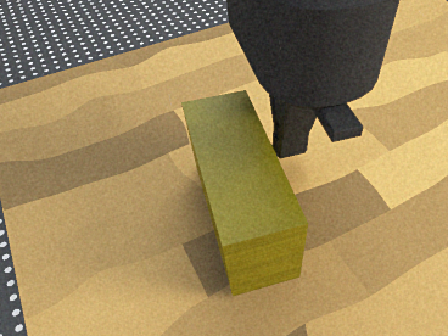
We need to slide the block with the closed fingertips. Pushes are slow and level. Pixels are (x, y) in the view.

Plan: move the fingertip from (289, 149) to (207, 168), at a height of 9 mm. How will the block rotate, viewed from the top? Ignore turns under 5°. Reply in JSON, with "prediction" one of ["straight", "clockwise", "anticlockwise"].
{"prediction": "anticlockwise"}
